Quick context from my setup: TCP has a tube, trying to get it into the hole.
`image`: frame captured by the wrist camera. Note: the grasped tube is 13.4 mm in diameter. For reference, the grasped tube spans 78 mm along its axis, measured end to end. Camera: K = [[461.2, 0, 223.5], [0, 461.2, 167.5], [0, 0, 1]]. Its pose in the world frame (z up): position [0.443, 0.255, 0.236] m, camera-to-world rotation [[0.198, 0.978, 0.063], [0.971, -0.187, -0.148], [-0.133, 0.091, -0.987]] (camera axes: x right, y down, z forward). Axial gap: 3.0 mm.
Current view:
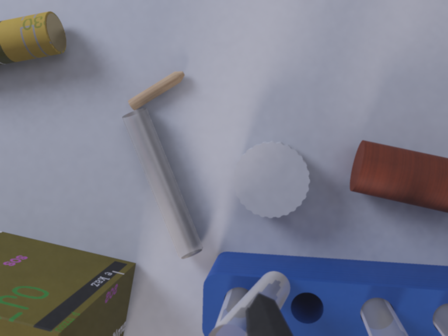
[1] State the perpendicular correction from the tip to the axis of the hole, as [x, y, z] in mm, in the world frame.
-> [12.7, 11.7, 0.0]

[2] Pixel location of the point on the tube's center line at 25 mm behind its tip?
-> [264, 300]

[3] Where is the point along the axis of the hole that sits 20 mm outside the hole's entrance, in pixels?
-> [309, 327]

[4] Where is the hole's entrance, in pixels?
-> [307, 308]

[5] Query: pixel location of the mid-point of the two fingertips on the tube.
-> [242, 333]

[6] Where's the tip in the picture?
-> [275, 286]

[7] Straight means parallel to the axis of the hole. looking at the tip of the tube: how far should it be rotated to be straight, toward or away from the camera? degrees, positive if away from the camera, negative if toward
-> -7°

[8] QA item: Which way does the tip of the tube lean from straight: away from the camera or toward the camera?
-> The tip leans 7° away from the camera.

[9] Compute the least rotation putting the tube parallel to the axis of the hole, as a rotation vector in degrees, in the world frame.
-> [-6, 8, 0]

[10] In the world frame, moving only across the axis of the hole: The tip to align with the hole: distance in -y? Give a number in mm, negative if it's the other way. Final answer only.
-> -11.7

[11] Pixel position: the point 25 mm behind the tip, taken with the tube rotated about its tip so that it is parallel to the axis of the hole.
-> [273, 309]

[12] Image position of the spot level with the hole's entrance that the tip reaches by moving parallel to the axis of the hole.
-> [275, 284]

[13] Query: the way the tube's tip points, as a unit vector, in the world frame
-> [0.14, 0.11, -0.98]

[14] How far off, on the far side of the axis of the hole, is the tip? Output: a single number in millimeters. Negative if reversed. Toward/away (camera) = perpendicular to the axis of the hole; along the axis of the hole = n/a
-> -10.7

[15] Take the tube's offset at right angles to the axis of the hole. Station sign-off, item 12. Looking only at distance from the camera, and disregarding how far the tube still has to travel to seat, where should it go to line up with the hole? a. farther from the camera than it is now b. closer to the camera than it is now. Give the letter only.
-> a

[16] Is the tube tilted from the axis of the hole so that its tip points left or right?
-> Right

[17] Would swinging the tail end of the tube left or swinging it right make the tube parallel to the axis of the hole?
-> Right

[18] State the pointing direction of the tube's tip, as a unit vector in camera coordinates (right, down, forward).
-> [0.26, 0.03, 0.96]
